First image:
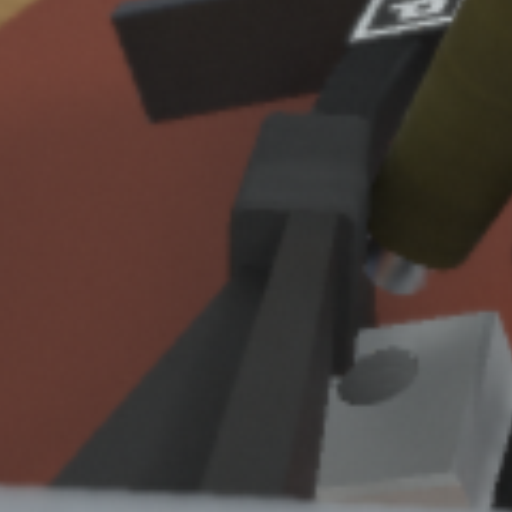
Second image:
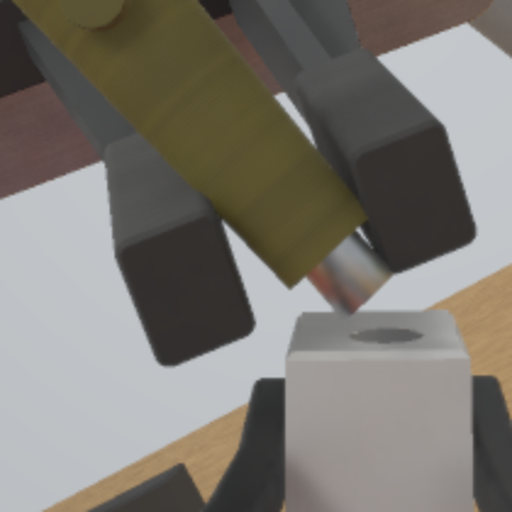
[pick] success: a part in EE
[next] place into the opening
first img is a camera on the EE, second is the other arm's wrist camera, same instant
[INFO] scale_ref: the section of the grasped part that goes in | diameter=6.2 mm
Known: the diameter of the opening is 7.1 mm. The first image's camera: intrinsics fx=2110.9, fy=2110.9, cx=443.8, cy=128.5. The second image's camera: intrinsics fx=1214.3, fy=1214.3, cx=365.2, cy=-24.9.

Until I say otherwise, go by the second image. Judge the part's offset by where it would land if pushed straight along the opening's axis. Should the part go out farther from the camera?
Yes

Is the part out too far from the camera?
No

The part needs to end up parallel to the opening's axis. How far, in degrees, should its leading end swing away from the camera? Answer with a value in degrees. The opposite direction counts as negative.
+5.9

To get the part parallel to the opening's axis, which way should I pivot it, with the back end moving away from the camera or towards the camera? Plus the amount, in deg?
5.9° towards

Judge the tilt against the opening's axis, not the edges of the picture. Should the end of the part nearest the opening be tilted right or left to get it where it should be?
left

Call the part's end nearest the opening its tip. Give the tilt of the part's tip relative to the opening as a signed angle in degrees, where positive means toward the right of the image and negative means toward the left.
+41.6°
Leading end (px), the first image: [393, 267]
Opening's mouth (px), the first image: [377, 376]
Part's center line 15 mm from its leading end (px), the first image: [463, 150]
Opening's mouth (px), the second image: [385, 335]
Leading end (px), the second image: [369, 297]
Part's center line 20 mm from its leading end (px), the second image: [225, 133]
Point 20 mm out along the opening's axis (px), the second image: [383, 128]
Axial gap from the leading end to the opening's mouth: 5.0 mm
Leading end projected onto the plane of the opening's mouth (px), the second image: [370, 353]
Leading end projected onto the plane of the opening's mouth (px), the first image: [410, 313]
